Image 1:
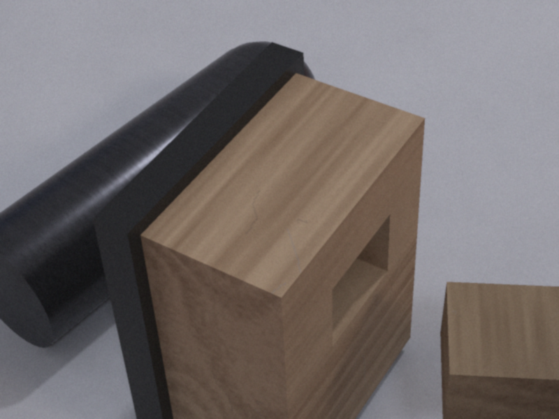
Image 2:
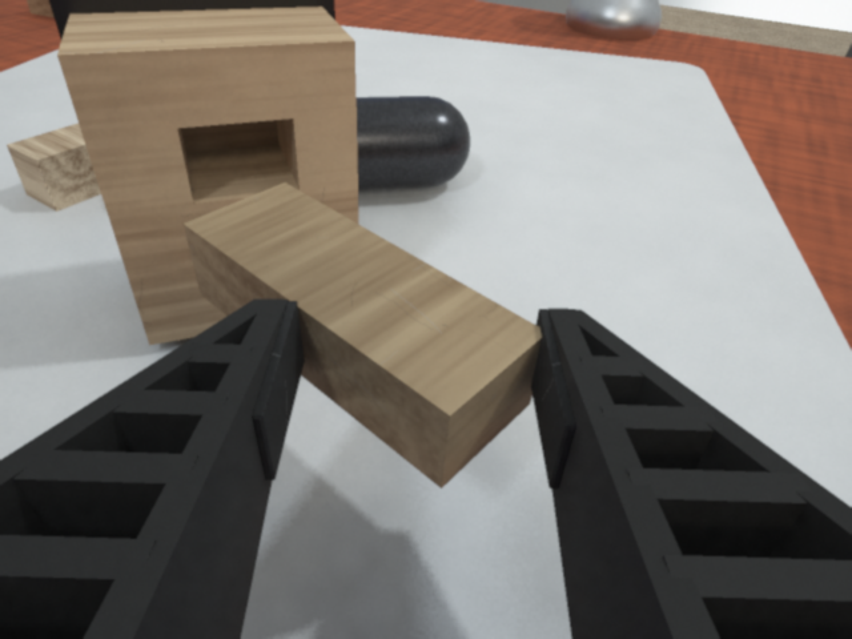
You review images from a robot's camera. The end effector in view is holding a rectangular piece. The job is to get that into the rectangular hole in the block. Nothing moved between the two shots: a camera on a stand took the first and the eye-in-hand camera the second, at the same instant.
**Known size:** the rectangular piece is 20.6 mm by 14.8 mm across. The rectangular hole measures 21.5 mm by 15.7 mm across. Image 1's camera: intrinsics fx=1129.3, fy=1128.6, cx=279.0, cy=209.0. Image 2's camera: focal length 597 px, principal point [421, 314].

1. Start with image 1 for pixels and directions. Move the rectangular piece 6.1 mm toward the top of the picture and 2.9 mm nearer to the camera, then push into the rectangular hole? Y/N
No. Tilt the rectangular piece's tail end 21 degrees toward the bottom of the picture and 18 degrees nearer to the camera, pivoting on its leading end. Then make that move, and slide it straight in.
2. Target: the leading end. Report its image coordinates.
[444, 352]
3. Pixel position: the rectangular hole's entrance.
[361, 279]
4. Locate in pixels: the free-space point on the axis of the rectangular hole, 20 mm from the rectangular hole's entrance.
[460, 321]
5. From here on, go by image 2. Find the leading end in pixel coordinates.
[243, 238]
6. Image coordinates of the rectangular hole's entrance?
[242, 161]
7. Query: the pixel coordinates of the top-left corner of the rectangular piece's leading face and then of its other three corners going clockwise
[183, 223], [285, 182], [292, 249], [200, 294]
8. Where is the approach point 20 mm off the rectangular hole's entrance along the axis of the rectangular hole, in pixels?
[257, 209]
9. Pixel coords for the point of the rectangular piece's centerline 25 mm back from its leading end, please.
[335, 300]
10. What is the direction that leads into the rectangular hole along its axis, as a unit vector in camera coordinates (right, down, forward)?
[-0.35, -0.60, 0.72]
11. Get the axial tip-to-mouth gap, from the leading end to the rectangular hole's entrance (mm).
18.8 mm
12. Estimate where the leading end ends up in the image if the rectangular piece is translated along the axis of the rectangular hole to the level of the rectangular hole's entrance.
[231, 190]
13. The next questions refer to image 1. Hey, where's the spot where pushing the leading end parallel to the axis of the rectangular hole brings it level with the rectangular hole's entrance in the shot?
[353, 312]
